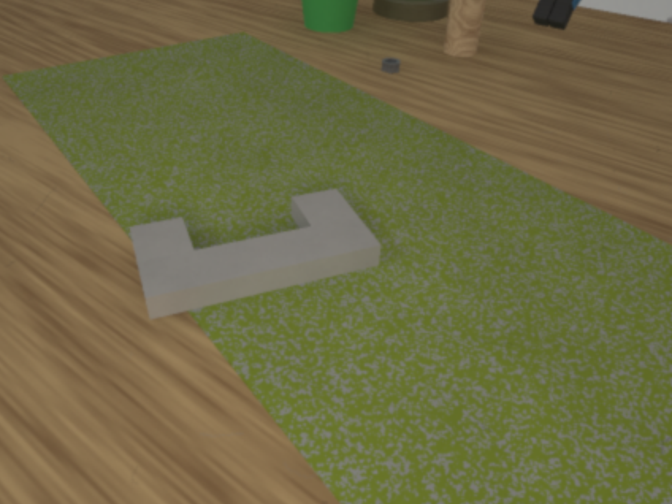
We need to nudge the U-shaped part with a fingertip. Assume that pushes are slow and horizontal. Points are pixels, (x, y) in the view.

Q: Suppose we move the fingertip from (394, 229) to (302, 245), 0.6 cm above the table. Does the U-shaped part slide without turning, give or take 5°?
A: Yes
